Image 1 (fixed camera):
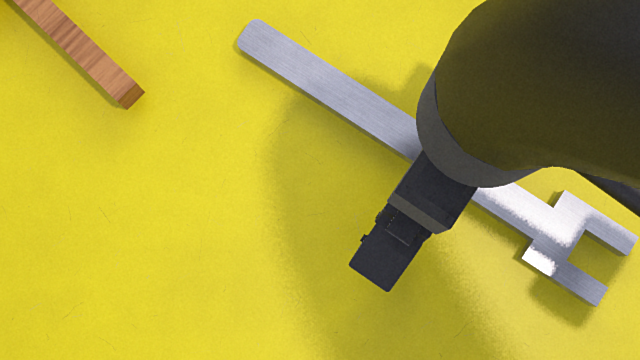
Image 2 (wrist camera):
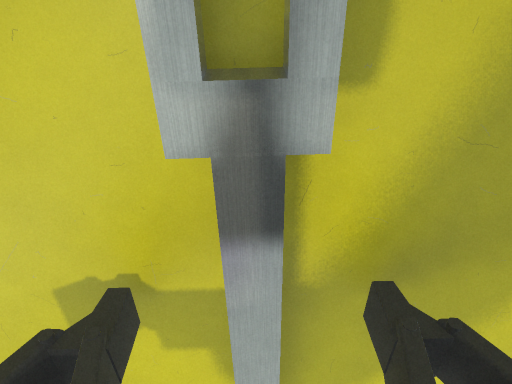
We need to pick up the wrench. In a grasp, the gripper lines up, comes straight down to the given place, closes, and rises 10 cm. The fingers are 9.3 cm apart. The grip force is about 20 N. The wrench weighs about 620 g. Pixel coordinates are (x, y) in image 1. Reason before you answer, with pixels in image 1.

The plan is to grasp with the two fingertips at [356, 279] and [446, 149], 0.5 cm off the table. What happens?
Way in: a finger hits the wrench at [467, 152].
Answer: A finger hits the wrench on the way in.
